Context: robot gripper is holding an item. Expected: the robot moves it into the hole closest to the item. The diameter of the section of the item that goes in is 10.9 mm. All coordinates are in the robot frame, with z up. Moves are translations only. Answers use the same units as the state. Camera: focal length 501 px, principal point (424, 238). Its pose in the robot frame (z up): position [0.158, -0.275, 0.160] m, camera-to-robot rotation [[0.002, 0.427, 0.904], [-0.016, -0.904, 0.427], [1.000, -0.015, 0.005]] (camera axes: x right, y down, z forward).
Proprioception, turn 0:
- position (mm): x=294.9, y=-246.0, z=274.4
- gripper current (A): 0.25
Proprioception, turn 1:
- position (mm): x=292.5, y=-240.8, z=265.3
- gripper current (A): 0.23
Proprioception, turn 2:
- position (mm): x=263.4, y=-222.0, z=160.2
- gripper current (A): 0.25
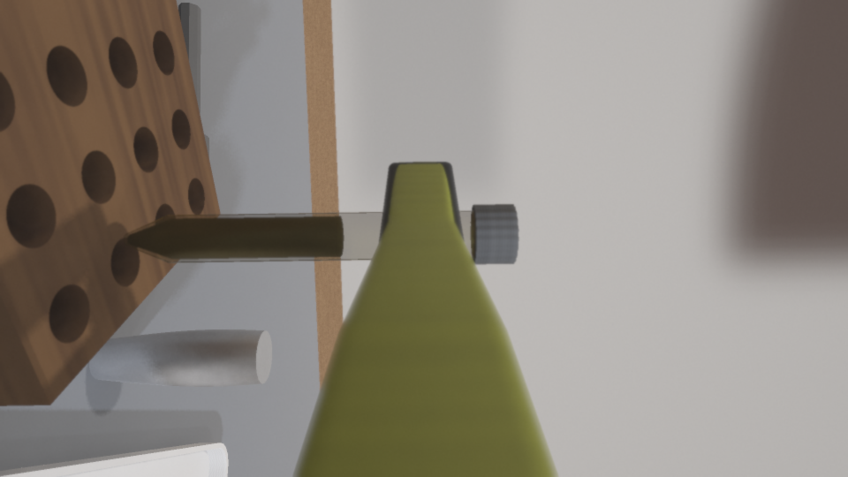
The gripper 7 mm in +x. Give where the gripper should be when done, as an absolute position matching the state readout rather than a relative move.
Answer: x=270.4, y=-222.0, z=160.2
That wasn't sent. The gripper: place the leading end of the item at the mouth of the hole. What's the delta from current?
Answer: x=4.9, y=-3.4, z=-2.0
